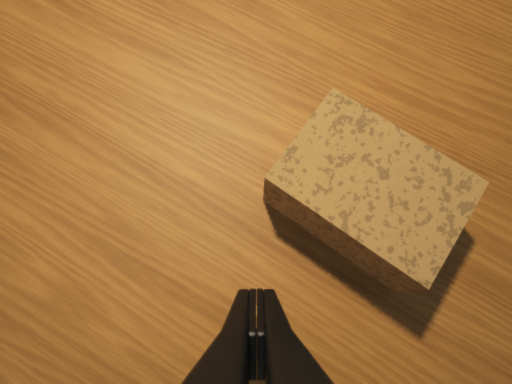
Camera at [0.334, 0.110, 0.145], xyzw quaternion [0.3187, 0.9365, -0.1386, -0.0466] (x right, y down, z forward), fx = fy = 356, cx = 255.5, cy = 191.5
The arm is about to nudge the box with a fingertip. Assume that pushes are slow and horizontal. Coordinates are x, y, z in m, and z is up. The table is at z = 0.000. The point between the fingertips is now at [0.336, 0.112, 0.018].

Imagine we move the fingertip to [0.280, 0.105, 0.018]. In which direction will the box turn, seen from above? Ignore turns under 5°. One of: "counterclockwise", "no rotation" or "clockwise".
no rotation
